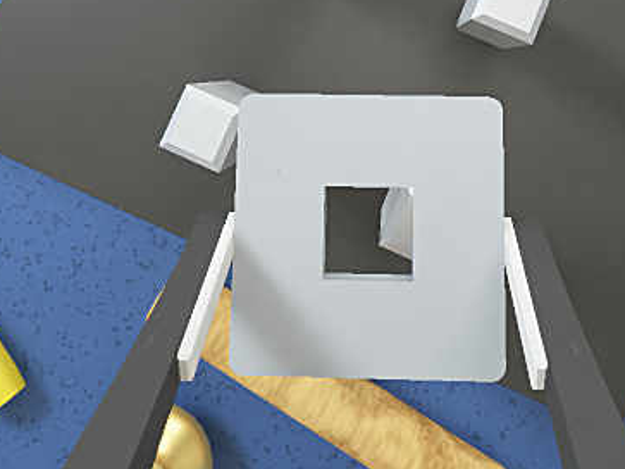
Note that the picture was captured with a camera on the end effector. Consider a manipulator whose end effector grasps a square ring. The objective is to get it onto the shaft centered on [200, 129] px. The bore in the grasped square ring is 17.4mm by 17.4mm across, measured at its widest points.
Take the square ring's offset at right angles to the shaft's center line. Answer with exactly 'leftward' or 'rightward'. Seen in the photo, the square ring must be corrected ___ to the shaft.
leftward

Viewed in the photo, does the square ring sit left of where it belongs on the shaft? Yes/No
No

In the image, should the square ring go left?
Yes

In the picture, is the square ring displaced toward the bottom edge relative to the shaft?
Yes

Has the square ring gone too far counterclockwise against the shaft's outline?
Yes
